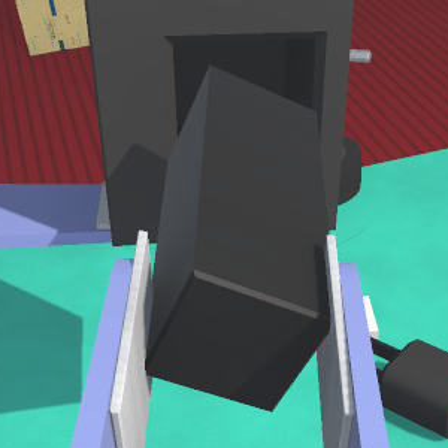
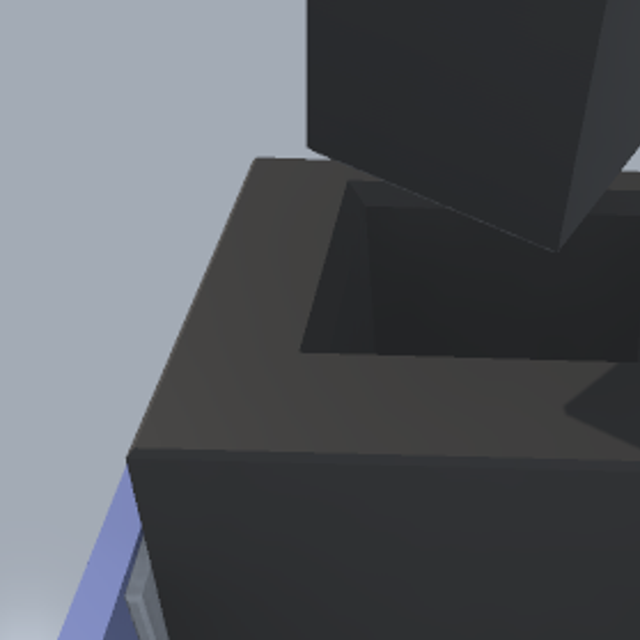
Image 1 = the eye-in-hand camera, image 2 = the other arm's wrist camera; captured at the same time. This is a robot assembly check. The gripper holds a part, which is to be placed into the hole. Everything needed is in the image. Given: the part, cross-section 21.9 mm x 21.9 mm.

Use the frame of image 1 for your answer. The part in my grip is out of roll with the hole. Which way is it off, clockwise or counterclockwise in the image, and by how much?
Clockwise, by 23°.

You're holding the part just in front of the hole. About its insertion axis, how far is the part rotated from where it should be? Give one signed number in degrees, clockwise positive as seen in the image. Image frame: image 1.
+23°

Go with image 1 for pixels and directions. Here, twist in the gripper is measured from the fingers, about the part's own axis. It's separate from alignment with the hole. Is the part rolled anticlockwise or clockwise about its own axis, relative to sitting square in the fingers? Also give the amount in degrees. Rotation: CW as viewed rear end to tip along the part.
Clockwise, 23 degrees

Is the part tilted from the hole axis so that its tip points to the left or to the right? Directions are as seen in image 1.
Right

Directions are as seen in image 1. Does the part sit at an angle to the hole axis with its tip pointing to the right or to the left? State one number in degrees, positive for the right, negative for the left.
12

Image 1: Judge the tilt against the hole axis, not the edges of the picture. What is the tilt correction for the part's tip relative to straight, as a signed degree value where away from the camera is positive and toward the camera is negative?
+3°

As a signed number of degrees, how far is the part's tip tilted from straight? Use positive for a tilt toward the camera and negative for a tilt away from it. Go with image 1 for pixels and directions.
+3°

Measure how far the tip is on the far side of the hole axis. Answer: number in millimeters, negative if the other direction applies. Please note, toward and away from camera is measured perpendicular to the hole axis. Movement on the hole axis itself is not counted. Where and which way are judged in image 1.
-2.3
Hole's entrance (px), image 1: (246, 114)
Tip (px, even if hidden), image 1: (240, 134)
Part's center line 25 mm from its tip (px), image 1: (239, 209)
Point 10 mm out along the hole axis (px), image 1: (254, 133)
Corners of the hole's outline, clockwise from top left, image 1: (173, 45), (317, 41), (310, 173), (180, 181)
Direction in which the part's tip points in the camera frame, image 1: [-0.03, -0.71, 0.70]
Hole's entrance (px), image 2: (504, 263)
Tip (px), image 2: (490, 141)
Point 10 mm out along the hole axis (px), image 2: (505, 159)
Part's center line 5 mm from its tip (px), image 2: (497, 86)
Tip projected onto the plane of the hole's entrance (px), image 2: (490, 280)
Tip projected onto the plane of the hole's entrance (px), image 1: (230, 109)

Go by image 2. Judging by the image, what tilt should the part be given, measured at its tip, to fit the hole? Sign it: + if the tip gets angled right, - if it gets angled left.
7°

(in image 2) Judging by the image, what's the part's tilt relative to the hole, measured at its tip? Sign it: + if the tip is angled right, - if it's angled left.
-7°

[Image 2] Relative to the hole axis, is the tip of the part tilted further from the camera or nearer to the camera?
Further

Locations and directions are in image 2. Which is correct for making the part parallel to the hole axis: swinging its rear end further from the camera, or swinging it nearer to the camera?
Further
